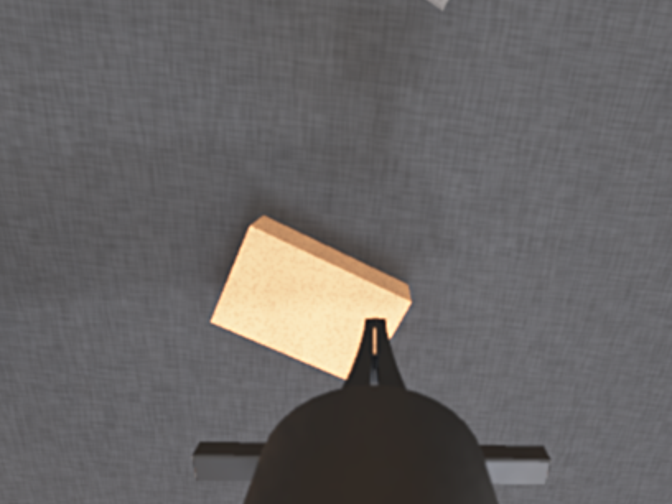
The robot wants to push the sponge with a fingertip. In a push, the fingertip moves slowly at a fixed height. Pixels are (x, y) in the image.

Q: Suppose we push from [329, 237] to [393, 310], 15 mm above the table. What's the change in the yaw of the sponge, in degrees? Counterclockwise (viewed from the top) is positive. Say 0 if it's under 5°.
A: -16
